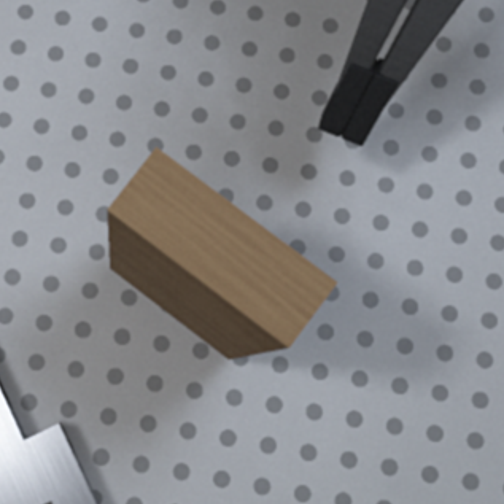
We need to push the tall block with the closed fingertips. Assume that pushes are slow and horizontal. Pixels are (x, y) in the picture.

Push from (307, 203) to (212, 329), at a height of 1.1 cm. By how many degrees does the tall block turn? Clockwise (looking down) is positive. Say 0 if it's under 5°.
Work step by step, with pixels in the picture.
In the picture, it goes mostly down.
The center of mass is at (199, 274). Projected to the push's height, it's at (187, 290).
The push's line passes right of the center of mass.
Pushing down, right of the center of mass, turns it clockwise.
Answer: 38
